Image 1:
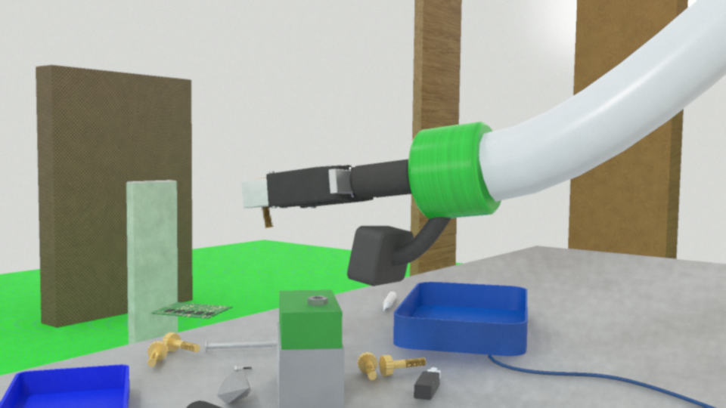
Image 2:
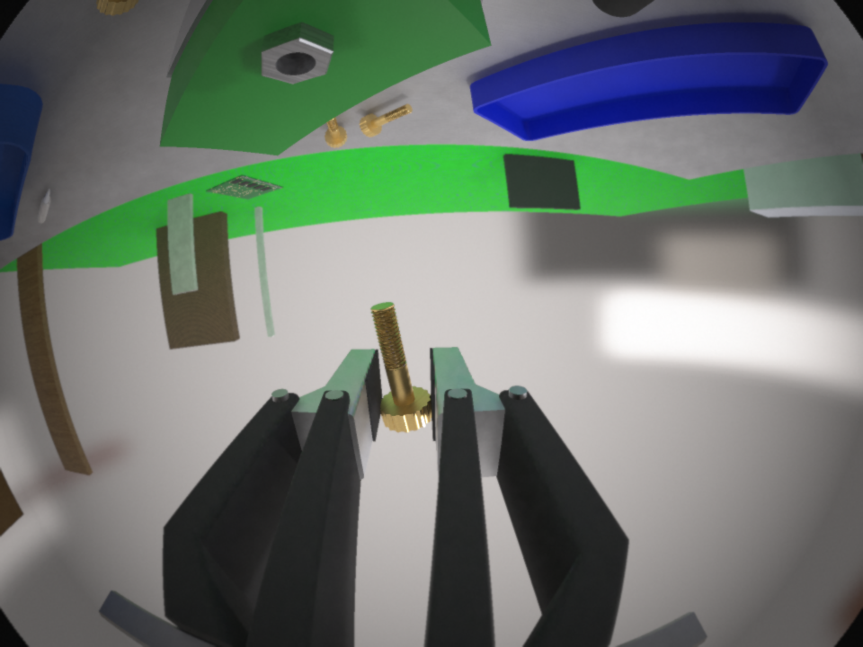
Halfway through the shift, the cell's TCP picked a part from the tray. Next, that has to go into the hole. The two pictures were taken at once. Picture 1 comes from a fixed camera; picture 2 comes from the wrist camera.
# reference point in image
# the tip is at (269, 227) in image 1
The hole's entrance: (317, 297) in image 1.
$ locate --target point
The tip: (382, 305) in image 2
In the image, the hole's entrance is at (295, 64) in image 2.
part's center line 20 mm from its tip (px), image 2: (394, 361)
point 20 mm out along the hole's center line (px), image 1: (317, 274)
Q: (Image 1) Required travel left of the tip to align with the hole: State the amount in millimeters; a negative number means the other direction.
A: -41.5
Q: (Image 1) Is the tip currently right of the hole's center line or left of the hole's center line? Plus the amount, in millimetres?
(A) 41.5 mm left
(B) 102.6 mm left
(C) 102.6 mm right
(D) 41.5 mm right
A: A
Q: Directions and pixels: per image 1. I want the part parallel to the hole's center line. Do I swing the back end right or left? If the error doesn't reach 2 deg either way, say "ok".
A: right
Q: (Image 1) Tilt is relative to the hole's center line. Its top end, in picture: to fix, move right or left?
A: right
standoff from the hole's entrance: 58.0 mm
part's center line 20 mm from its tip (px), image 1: (264, 204)
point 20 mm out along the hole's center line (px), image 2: (292, 142)
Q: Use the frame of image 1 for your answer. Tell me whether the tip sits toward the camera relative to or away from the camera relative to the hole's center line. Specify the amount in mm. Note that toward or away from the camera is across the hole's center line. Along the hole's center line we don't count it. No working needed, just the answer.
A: away, 16.6 mm
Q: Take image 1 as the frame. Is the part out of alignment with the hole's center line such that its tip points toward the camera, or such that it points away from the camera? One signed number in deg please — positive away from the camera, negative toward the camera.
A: -2
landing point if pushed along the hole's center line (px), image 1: (269, 294)
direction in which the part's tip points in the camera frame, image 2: [-0.16, -0.92, -0.34]
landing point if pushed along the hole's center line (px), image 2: (368, 132)
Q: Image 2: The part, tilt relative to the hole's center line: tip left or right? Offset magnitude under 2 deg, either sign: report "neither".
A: left
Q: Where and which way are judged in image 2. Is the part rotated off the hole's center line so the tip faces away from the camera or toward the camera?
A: toward
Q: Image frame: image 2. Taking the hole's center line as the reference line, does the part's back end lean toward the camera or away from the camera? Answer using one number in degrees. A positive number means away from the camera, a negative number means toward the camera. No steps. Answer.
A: +9
